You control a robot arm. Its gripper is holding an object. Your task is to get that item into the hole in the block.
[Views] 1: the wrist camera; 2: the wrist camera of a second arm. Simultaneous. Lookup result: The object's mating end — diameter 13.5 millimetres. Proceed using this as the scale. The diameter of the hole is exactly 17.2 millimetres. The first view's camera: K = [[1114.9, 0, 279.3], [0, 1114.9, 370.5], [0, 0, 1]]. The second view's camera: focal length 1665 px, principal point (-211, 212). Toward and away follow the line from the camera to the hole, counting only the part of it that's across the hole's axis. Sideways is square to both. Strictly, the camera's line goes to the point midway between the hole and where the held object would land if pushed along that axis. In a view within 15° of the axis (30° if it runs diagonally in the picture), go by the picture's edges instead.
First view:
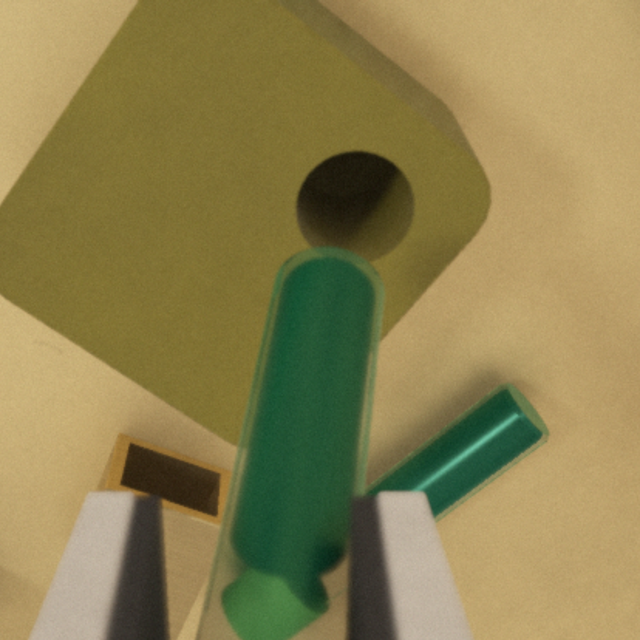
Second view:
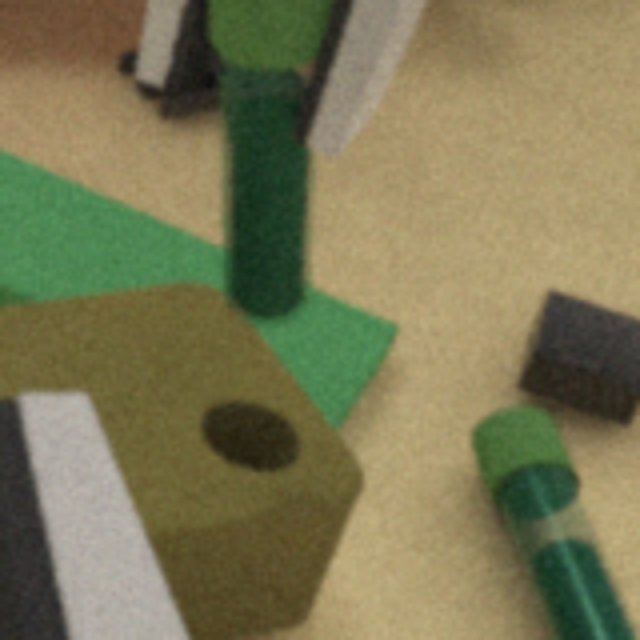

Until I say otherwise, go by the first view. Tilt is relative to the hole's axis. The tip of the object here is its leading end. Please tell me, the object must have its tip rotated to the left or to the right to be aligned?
To the left.
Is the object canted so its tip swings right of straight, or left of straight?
Right
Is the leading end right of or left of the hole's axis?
Left
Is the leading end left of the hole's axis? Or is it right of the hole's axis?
Left
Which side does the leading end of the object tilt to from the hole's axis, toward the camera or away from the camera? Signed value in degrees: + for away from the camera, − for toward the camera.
-15
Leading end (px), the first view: (329, 286)
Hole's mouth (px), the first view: (355, 208)
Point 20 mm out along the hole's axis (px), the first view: (364, 259)
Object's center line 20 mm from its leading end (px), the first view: (311, 401)
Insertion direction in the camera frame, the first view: [0.00, -0.46, 0.89]
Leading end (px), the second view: (266, 297)
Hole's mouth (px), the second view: (251, 435)
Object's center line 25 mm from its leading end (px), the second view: (268, 190)
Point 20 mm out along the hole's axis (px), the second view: (281, 348)
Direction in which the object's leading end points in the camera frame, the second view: [0.19, 0.69, 0.70]
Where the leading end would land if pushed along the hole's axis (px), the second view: (224, 423)
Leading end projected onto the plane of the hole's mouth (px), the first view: (322, 210)
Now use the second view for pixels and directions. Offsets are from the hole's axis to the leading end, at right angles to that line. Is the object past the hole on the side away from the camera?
Yes
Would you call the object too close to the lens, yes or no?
No
